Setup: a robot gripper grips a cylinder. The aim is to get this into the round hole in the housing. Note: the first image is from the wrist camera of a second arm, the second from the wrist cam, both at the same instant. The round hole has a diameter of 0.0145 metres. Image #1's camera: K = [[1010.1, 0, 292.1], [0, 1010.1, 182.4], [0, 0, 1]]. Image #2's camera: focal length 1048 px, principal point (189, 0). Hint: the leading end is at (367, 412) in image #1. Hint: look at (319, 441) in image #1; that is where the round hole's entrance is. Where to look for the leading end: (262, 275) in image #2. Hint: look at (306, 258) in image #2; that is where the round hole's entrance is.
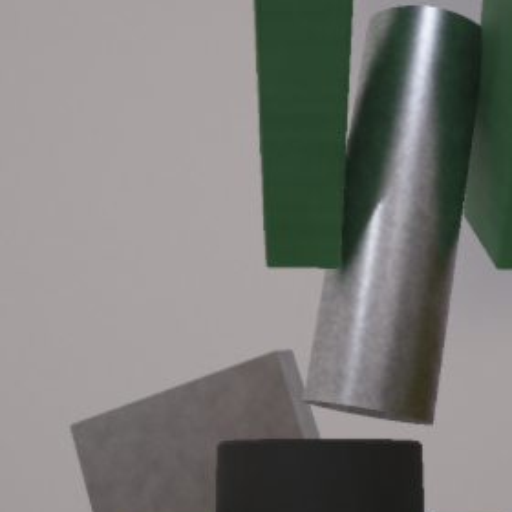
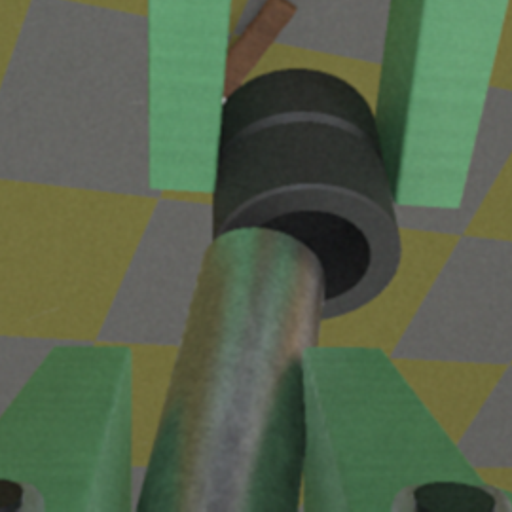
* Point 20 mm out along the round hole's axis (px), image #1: (317, 254)
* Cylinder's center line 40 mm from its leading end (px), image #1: (421, 64)
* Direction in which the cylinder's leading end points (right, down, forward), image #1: [-0.18, 0.95, -0.26]
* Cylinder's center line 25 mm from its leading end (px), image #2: (224, 473)
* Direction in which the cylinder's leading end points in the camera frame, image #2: [0.20, -0.49, 0.85]
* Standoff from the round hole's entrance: 3 mm
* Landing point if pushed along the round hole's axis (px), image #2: (261, 256)
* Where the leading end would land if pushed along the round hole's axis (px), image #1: (368, 441)
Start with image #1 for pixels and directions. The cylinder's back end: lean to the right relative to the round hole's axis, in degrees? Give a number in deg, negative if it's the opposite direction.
10.3
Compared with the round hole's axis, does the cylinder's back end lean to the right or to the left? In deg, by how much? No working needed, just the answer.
Right, 10.3°
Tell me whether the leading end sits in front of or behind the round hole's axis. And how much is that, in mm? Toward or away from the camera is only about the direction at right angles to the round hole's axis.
0 mm
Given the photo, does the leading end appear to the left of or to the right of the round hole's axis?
Right
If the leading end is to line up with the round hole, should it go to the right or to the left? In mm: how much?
Left, 5 mm
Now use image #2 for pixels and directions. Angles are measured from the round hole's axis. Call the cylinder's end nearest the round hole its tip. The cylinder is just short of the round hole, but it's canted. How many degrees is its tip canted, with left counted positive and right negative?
-10.0°
